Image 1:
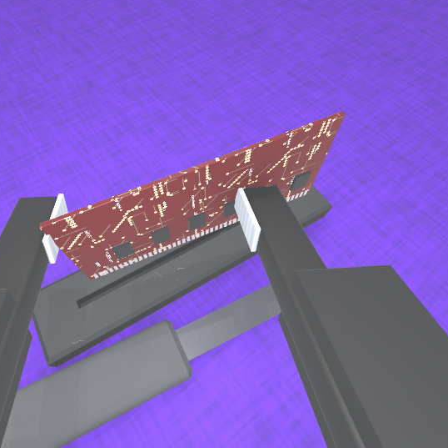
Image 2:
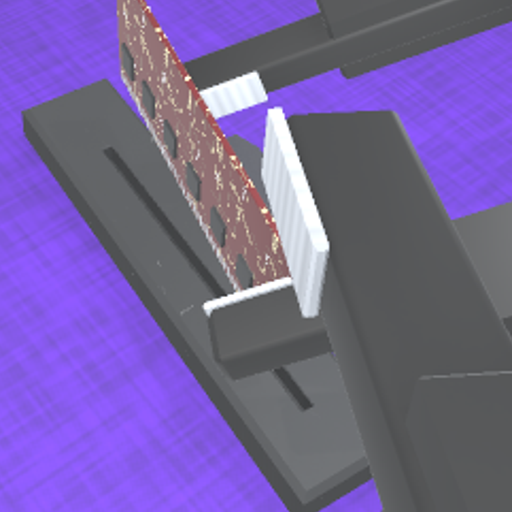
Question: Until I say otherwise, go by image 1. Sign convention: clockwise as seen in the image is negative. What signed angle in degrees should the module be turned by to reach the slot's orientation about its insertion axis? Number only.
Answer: 8

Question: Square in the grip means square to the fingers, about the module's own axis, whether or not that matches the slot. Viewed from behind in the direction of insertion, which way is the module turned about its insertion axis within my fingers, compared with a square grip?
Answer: Anticlockwise

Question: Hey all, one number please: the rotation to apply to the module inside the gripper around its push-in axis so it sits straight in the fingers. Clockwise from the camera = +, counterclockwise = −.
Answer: 17°

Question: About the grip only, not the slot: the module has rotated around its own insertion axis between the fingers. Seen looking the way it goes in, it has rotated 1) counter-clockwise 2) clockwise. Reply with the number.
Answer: 1

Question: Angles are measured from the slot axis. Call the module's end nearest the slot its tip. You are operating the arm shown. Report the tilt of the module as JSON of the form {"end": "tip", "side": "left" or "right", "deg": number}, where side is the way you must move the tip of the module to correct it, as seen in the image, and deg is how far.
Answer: {"end": "tip", "side": "left", "deg": 6}

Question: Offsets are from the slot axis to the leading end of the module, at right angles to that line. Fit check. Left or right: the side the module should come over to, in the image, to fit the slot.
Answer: Left

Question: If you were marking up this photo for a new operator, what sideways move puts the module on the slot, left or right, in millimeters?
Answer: Left, 8.0 mm

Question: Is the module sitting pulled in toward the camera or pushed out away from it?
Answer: Pushed out away from the camera, 2.6 mm.

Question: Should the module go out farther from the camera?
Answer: No

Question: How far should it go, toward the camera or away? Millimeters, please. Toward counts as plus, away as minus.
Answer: +2.6 mm
